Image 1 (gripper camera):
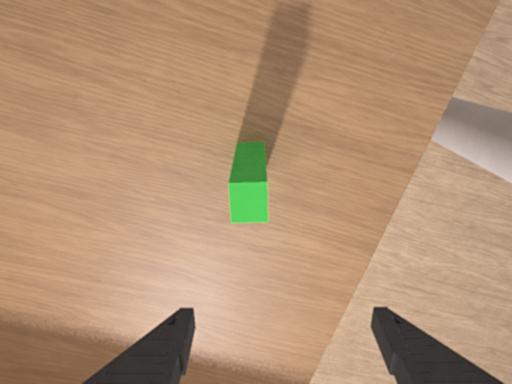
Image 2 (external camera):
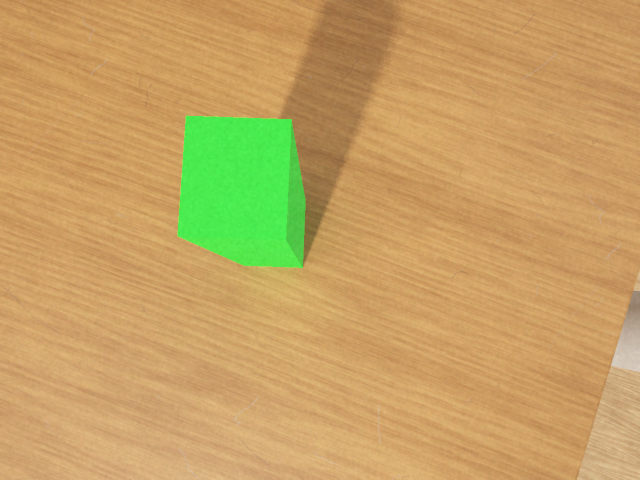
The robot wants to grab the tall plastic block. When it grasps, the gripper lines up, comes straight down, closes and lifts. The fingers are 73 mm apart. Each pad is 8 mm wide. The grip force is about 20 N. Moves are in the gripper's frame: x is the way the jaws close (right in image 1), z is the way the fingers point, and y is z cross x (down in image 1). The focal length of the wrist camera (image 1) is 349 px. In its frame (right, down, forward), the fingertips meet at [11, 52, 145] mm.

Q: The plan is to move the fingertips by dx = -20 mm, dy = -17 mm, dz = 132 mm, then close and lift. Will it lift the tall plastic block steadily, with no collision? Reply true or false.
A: true

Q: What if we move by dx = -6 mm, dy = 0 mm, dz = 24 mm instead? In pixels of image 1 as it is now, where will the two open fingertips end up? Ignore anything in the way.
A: [191, 281] and [343, 280]

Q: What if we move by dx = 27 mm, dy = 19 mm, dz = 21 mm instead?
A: [259, 316] and [408, 315]
